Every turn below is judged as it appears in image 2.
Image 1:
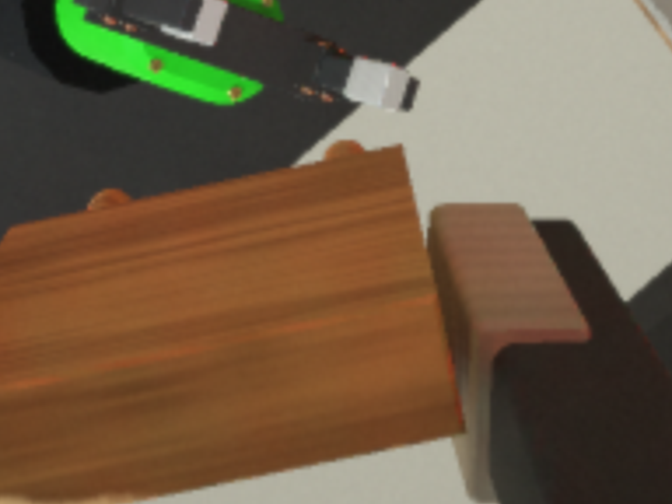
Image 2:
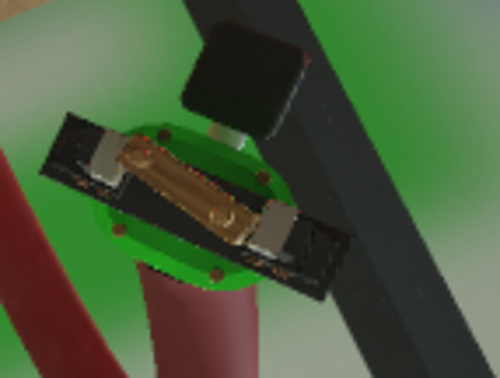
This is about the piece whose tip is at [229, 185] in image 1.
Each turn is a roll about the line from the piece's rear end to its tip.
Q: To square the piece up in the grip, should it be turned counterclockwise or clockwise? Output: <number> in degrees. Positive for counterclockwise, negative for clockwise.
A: +13
